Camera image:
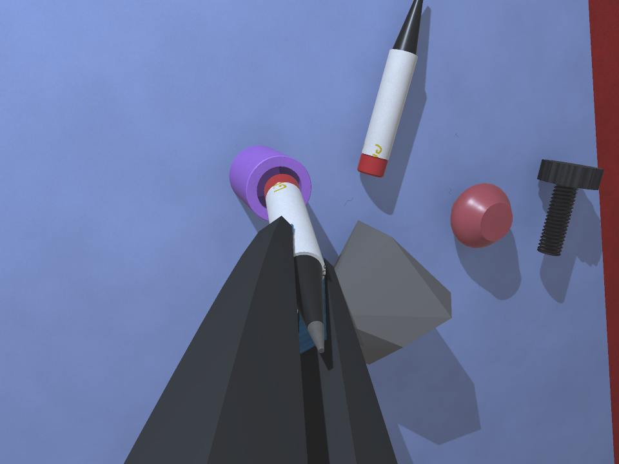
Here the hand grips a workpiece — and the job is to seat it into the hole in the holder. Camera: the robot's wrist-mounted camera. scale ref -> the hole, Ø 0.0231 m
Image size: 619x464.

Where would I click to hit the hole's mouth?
(279, 189)

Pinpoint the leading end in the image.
(281, 189)

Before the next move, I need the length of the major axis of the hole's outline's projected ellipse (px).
47

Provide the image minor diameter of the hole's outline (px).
44

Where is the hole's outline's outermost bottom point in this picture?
(280, 212)

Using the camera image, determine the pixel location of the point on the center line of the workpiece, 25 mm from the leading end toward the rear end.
(287, 213)

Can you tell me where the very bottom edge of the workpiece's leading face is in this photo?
(281, 203)

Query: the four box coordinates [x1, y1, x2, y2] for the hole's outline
[256, 166, 301, 212]

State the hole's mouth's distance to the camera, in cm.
24.5 cm

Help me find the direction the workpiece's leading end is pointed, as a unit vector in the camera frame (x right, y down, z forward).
[-0.15, -0.47, 0.87]

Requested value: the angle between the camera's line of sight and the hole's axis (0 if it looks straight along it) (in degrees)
21

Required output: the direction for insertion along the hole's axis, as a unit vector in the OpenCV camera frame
[-0.36, -0.27, 0.89]

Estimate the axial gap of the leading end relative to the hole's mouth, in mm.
12.3

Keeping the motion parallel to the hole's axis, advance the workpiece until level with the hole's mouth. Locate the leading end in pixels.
(274, 184)

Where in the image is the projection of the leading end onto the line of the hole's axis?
(287, 195)

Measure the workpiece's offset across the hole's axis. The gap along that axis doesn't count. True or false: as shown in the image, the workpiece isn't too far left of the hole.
False

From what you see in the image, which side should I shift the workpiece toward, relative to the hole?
The right

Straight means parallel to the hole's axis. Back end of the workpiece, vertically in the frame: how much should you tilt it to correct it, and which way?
11°, up

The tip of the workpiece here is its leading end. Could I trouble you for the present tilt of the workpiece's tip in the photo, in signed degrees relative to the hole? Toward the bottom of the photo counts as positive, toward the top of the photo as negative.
-11°

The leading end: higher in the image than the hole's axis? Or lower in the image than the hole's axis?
higher

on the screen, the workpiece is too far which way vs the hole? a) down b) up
b

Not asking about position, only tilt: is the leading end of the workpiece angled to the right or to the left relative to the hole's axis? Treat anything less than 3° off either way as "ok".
right
